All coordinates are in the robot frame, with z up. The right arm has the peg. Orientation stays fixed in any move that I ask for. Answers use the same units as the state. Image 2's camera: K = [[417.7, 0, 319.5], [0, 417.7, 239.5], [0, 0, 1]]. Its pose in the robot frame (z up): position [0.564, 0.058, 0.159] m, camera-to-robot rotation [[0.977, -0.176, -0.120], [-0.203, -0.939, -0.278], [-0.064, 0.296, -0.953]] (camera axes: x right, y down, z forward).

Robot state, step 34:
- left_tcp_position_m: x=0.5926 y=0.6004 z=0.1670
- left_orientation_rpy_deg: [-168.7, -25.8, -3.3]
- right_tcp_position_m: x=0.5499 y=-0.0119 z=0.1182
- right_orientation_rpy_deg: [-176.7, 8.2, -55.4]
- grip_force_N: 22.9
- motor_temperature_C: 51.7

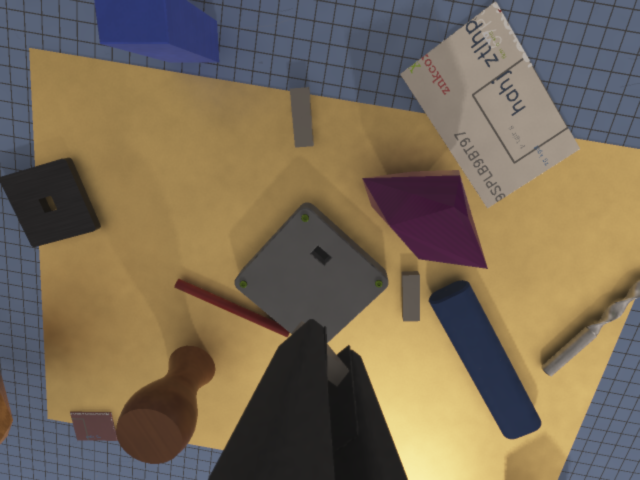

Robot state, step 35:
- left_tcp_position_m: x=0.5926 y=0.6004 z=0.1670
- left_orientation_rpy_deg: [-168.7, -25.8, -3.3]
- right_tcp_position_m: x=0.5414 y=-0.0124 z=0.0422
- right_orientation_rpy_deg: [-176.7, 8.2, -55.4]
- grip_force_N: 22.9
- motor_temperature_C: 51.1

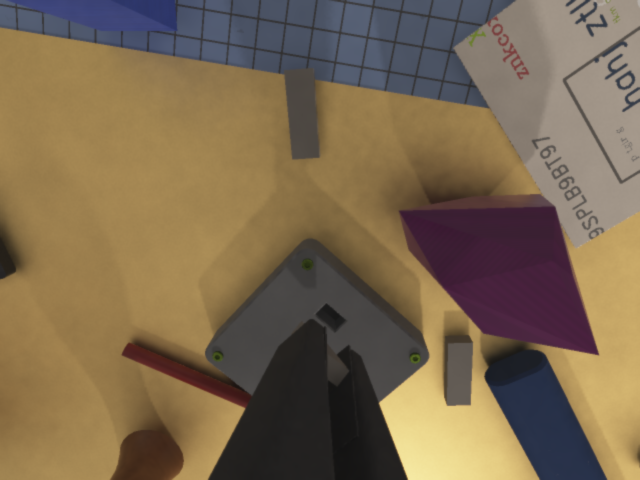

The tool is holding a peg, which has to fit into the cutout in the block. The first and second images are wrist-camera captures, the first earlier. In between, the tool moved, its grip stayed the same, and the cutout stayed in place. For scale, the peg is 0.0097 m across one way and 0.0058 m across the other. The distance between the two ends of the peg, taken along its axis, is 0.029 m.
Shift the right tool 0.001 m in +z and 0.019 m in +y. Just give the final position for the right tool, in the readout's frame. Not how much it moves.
x=0.5414 y=0.0066 z=0.0432
